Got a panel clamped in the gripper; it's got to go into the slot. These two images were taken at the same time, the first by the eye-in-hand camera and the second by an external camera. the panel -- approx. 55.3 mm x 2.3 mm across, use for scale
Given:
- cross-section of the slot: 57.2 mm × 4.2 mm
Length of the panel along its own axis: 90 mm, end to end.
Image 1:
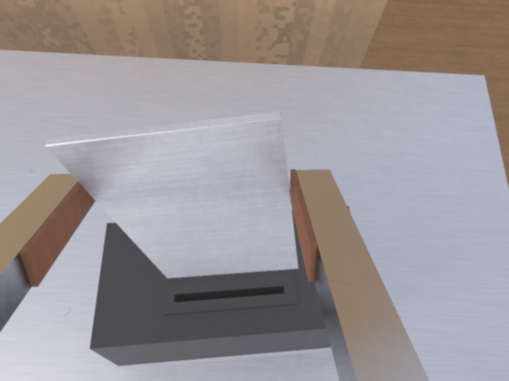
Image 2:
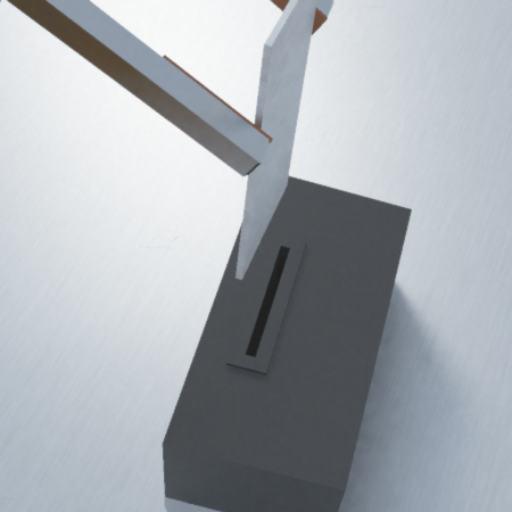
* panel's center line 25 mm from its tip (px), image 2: (270, 175)
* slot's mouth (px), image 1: (229, 294)
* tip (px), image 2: (262, 229)
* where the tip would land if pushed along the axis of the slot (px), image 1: (235, 303)
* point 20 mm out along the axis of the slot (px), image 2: (272, 269)
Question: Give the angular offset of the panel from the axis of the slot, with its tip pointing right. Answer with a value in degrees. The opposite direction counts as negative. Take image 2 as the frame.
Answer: -1.4
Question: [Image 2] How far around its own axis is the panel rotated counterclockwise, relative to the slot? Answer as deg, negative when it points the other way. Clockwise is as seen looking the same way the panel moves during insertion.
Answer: -3.5
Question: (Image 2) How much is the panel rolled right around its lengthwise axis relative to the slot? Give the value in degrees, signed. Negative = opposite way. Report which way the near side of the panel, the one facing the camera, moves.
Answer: -3.5
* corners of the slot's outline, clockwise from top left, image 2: (280, 245), (290, 248), (255, 357), (245, 354)
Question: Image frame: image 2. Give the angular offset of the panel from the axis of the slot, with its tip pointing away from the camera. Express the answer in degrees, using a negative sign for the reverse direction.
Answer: -8.1
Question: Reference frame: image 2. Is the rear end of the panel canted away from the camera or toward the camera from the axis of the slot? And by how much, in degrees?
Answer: 8.1° away
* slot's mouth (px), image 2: (268, 299)
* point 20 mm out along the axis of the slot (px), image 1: (227, 280)
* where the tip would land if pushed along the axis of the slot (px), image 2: (254, 300)
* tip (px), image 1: (231, 271)
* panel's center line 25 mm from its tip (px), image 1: (219, 246)
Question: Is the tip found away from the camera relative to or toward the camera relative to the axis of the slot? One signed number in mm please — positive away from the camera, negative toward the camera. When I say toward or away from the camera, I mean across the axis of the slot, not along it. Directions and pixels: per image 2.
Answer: -1.7
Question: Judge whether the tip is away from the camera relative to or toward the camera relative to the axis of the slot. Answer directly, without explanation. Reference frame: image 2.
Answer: toward
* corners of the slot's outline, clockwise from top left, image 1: (174, 294), (283, 285), (284, 293), (174, 302)
